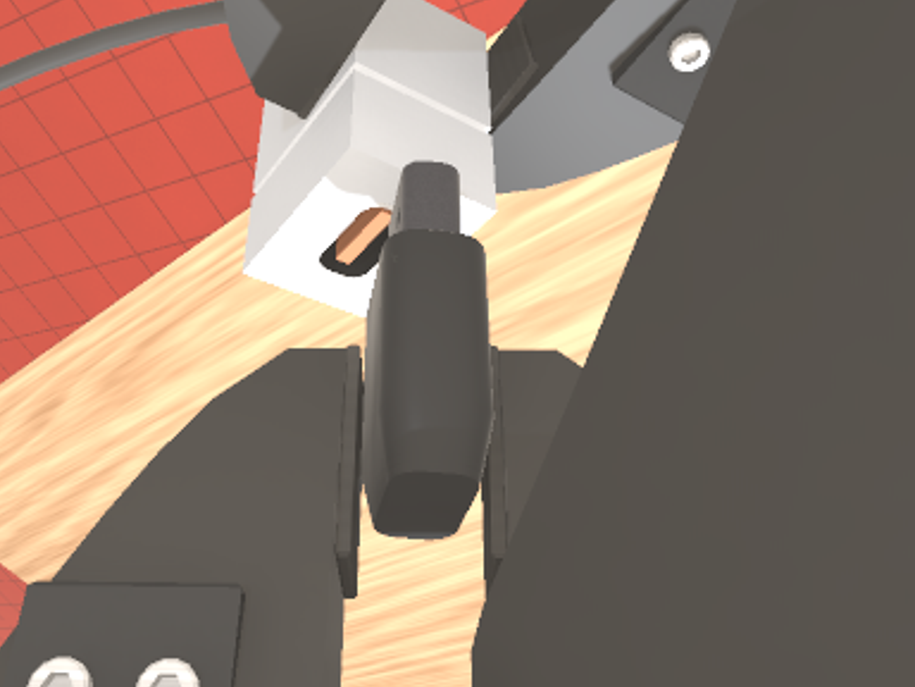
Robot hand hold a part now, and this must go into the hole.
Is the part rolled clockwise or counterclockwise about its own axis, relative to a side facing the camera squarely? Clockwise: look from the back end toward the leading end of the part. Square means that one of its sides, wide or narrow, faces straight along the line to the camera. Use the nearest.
Clockwise
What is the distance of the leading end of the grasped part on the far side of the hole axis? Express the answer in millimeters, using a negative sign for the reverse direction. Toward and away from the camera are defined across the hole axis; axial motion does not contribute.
-9.9
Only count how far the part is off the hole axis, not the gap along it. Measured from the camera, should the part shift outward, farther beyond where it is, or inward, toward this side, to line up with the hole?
Outward
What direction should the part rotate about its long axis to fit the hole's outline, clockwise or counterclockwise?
Clockwise
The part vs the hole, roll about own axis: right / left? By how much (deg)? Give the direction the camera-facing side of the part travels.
23° left
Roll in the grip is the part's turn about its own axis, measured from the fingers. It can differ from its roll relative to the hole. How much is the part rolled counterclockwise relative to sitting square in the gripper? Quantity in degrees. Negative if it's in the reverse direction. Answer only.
-10
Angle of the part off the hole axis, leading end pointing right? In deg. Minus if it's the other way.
0
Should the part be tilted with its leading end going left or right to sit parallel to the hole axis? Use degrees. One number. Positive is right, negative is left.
0
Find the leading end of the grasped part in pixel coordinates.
x=422, y=201
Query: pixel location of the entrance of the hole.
x=364, y=243
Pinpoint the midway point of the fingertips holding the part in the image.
x=422, y=374
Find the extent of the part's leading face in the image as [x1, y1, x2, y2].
[388, 159, 459, 239]
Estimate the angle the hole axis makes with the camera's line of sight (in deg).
51
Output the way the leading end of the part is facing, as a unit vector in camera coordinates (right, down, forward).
[0.01, -0.80, 0.60]
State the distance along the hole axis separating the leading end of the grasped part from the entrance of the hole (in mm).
1.7
